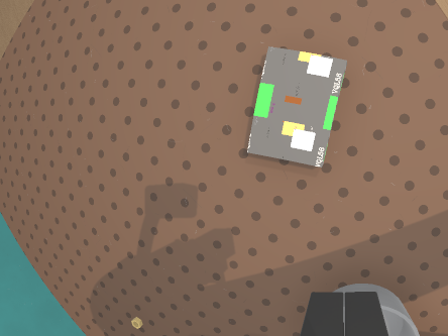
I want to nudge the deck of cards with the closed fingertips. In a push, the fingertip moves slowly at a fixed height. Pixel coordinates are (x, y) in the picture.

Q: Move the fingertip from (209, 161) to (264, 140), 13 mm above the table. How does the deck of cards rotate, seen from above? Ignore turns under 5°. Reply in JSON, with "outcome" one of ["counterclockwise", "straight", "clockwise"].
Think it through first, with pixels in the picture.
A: In the picture, it goes mostly right.
The center of mass is at (296, 106).
The push's line passes below the center of mass.
Pushing right, below the center of mass, turns it counterclockwise.
Answer: {"outcome": "counterclockwise"}
